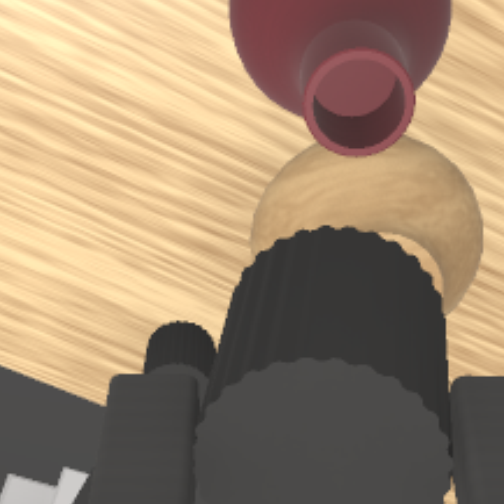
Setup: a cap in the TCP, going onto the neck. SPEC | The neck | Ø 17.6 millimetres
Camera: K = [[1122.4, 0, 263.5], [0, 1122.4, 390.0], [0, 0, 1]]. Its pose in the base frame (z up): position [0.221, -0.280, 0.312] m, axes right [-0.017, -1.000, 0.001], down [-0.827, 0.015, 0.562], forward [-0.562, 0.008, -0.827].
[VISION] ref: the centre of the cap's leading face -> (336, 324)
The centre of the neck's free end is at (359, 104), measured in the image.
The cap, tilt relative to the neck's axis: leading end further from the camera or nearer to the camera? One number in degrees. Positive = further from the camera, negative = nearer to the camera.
2.0
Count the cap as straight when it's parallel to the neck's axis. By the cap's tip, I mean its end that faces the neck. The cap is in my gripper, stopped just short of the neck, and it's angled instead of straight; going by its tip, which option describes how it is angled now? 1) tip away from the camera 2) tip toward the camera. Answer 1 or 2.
1
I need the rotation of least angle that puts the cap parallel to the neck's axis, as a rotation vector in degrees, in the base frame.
[6, -1, 0]
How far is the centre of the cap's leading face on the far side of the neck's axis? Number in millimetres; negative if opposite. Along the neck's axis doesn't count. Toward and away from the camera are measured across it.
-1.9
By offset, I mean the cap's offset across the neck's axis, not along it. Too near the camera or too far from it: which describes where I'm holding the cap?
Too near the camera.
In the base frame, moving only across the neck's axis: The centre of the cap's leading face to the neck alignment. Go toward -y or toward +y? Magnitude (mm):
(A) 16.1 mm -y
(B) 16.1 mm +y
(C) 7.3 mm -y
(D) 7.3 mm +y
C
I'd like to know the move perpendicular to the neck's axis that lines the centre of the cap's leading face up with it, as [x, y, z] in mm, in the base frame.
[-0.7, -7.3, 0.0]
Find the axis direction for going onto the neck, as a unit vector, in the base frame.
[0.00, 0.00, -1.00]
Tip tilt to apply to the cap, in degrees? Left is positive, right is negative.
+5.9°
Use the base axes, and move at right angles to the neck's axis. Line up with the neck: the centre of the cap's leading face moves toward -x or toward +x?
-x
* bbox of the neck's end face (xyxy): [302, 48, 415, 158]
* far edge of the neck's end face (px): (366, 157)
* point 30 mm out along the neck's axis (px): (375, 183)
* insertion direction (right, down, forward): [0.00, -0.56, 0.83]
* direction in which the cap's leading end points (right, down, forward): [0.11, -0.55, 0.83]
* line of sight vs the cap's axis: 30.0 degrees
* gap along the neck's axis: 67.5 mm
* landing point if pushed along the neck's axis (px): (312, 101)
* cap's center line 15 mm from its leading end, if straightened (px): (344, 405)
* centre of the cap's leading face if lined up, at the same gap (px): (404, 328)
